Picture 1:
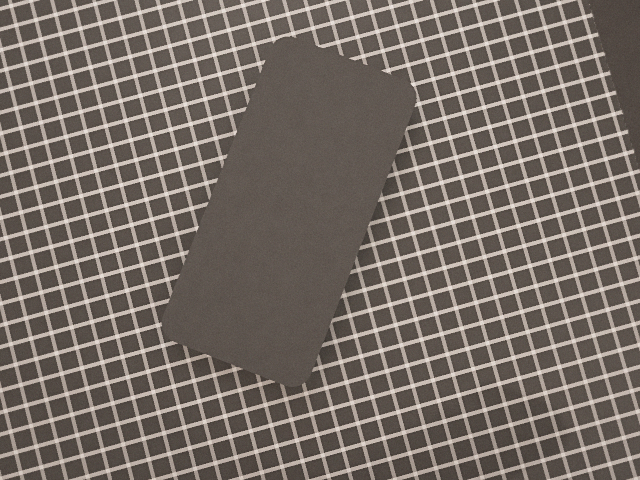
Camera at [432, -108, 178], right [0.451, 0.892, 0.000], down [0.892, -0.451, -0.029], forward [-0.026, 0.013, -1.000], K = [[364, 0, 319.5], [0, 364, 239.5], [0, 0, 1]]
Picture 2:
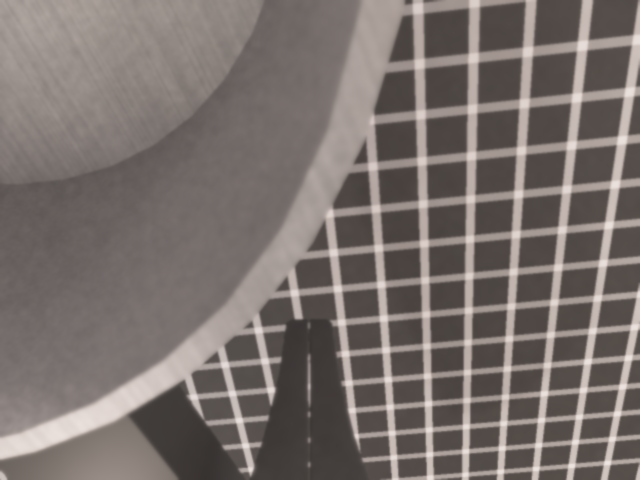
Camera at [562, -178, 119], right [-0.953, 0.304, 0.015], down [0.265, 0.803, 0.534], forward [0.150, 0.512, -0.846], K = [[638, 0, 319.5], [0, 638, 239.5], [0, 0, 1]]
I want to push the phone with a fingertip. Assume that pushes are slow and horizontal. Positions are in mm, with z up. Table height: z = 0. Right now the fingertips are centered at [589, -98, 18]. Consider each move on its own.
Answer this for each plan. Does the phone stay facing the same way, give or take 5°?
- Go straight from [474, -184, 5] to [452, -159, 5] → Yes
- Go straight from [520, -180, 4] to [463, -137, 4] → Yes
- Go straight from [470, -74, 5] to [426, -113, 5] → No
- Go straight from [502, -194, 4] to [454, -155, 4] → Yes
